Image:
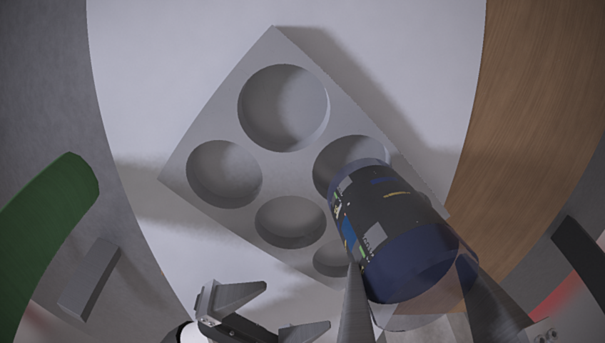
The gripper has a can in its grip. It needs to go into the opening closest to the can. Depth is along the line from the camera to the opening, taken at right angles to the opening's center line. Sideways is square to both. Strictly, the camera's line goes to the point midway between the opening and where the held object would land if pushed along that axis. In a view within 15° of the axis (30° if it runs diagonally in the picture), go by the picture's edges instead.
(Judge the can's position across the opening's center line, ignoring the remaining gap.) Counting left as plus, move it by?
1.7 mm
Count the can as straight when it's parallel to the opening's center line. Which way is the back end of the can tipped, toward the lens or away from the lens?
Toward the lens
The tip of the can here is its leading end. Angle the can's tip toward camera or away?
toward
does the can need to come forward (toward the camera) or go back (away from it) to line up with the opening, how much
forward, 8.0 mm
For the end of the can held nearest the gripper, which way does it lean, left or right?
right
